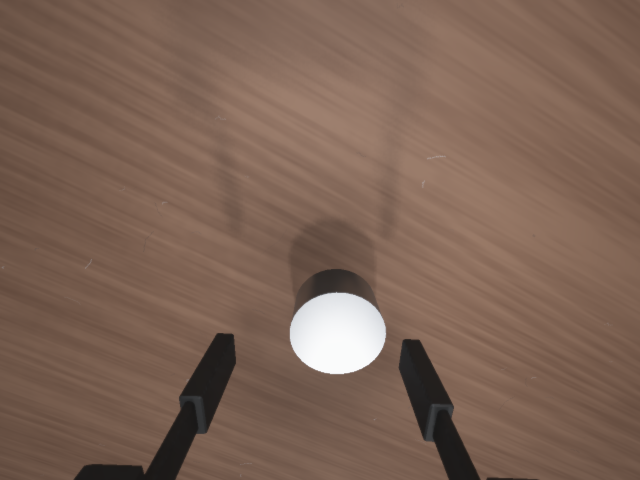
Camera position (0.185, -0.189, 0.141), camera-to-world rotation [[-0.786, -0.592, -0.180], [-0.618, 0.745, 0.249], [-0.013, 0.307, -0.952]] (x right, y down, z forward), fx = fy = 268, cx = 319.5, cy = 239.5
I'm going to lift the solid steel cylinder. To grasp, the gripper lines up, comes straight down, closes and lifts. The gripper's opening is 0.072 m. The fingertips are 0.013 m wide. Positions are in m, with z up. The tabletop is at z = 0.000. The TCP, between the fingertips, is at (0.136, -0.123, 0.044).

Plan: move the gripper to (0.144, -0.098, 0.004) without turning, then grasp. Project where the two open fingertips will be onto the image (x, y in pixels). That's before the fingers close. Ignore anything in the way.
(223, 322) and (343, 326)

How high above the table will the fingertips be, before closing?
0.004 m

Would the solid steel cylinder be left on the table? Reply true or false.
true

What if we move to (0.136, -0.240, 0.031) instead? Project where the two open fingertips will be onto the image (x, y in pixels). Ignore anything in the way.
(414, 123) and (607, 129)
